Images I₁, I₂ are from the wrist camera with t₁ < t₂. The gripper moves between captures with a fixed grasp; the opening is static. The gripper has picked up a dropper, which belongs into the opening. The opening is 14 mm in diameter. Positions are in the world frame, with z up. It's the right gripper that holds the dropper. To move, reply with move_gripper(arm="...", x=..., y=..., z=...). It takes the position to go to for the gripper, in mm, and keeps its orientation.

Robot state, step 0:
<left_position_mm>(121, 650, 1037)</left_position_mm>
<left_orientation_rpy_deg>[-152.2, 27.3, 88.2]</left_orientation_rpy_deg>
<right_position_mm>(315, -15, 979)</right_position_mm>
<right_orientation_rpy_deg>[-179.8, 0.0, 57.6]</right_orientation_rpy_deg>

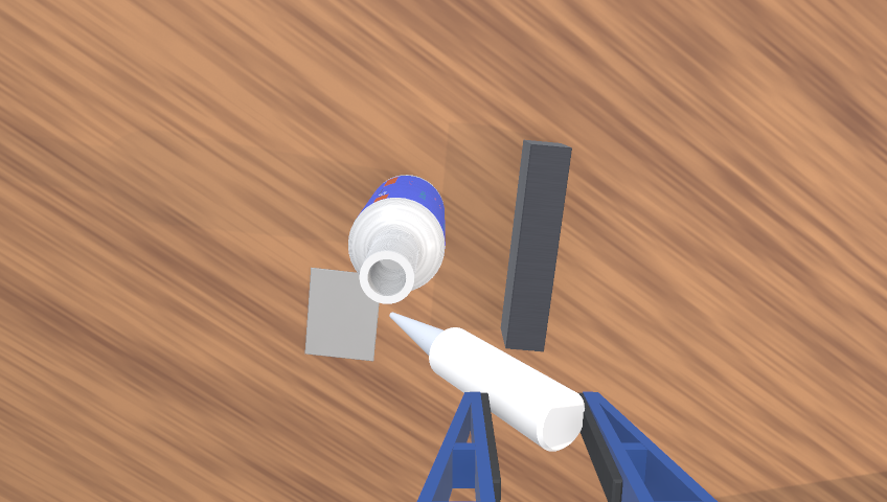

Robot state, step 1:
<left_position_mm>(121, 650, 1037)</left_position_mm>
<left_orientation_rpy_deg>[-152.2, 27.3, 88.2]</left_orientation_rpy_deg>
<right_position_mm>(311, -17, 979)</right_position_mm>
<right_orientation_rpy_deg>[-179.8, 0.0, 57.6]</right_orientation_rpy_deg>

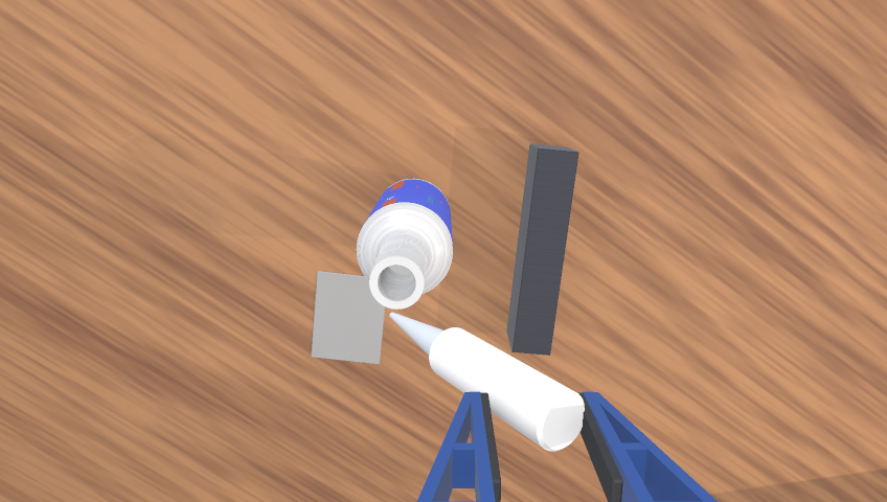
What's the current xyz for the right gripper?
(311, -17, 979)
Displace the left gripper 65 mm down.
move_gripper(arm="left", x=121, y=650, z=972)
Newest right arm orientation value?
[-179.8, 0.0, 57.6]
